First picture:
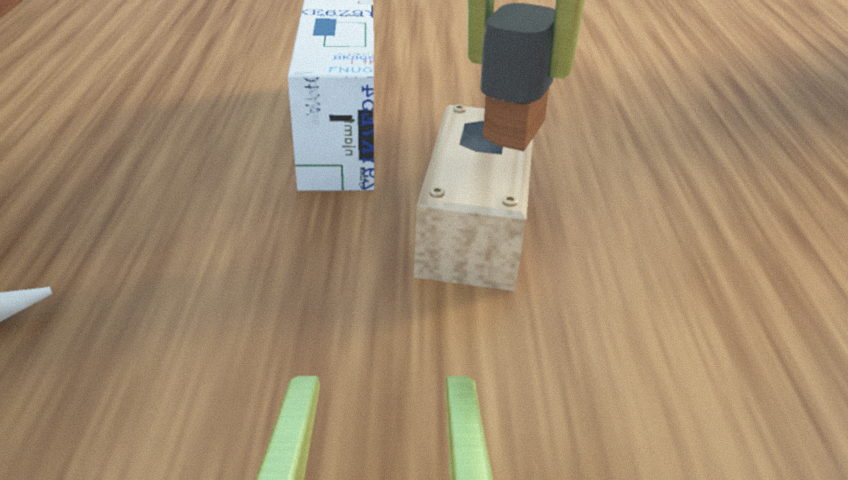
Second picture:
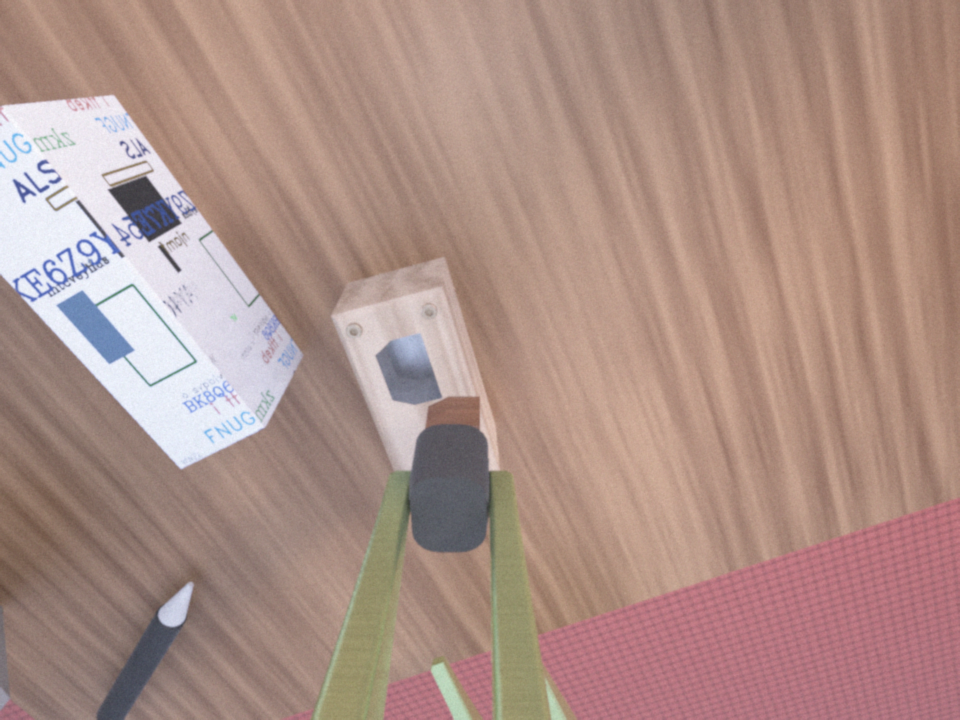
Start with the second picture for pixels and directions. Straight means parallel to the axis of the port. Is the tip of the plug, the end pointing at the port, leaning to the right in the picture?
Yes

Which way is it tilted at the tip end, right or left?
right

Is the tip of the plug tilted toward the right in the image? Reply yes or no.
yes

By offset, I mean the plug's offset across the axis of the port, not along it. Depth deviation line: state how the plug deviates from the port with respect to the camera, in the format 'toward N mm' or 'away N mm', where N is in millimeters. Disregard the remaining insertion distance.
away 11 mm

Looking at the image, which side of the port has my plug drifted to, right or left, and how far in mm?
Right, 15 mm

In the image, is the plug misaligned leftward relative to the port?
No

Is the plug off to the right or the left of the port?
It's off to the right.

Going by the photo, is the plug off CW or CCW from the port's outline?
It's off 15° CW.
